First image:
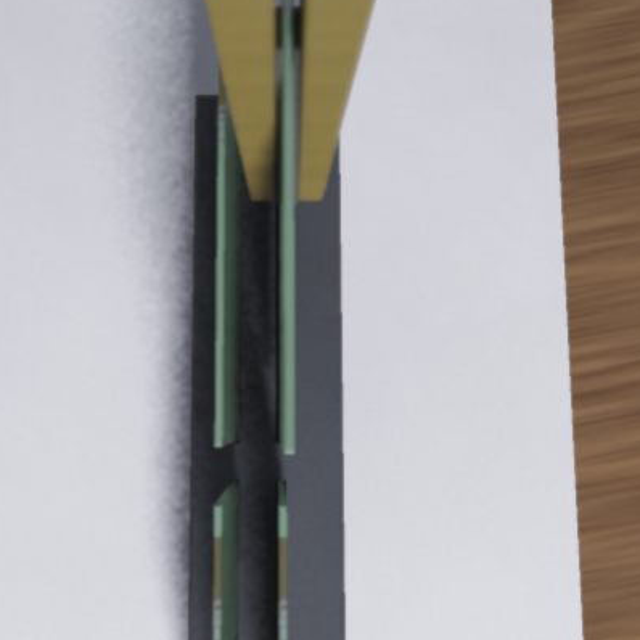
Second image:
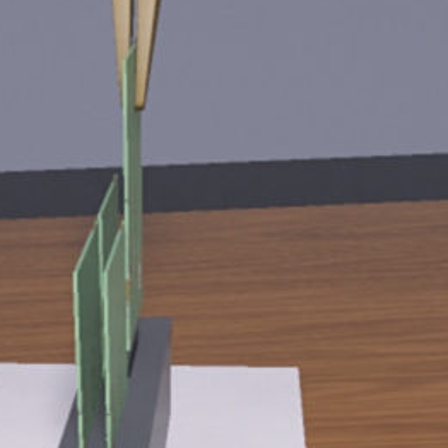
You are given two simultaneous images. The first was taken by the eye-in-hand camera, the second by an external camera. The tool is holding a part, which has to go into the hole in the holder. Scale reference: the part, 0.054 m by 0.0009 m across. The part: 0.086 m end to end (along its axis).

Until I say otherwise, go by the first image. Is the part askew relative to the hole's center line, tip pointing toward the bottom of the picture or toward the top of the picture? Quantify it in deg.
0 deg
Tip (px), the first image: (282, 275)
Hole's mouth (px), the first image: (280, 282)
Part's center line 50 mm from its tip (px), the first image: (284, 216)
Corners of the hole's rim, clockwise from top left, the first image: (275, 134), (285, 134), (285, 438), (276, 438)
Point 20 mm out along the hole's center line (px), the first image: (281, 265)
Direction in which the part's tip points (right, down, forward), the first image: [0.00, 0.18, 0.98]
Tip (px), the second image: (135, 323)
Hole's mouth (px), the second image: (134, 348)
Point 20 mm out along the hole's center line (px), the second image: (134, 290)
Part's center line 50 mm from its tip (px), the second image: (133, 170)
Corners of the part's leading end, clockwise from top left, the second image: (139, 300), (142, 300), (130, 349), (127, 349)
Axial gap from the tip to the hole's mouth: 8.6 mm
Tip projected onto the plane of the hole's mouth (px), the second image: (135, 348)
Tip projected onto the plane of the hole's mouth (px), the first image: (282, 282)
